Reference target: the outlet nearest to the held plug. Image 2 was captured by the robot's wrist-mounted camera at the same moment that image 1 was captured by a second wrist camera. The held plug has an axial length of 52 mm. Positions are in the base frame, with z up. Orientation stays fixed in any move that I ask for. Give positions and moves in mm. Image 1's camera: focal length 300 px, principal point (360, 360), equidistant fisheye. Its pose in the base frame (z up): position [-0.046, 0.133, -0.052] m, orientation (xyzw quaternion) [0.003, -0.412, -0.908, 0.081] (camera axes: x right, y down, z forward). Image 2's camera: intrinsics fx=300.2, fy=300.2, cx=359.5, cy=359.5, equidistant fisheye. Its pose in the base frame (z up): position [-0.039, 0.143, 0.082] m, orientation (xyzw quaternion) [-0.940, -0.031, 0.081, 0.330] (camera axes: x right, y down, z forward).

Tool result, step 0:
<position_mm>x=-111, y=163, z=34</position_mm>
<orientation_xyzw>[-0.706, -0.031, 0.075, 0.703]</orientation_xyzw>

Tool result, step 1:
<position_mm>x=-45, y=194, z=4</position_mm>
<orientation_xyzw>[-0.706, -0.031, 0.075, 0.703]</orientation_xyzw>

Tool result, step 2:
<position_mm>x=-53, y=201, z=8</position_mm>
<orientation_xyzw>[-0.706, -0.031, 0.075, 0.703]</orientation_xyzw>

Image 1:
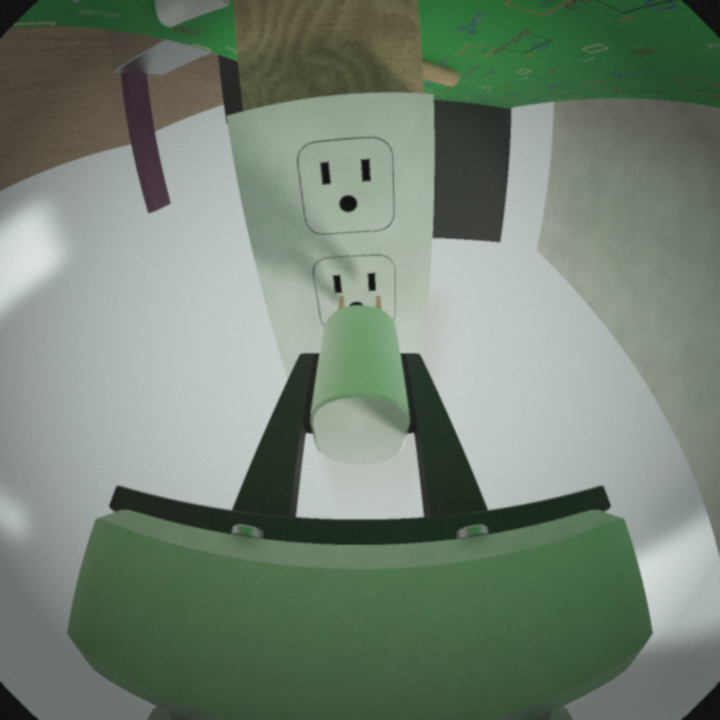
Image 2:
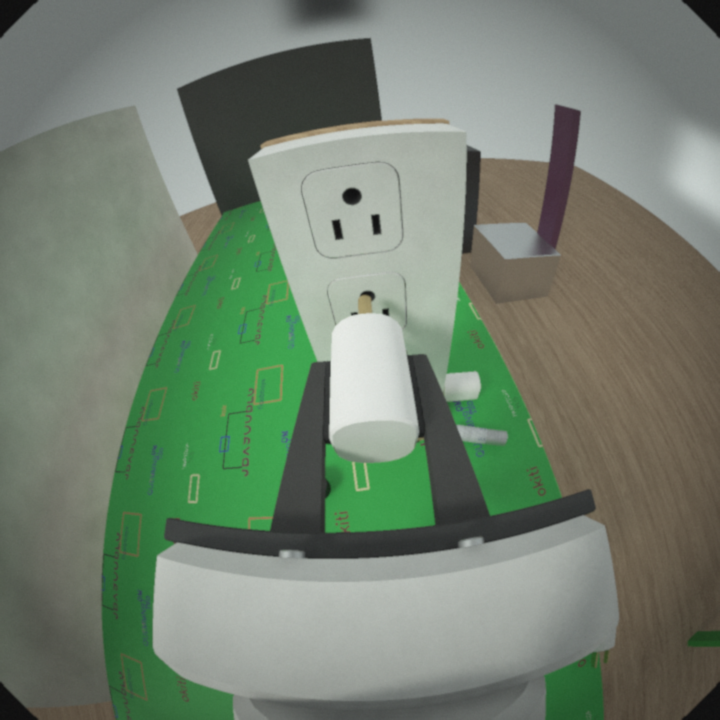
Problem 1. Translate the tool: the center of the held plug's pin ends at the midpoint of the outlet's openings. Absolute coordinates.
x=-53, y=208, z=3
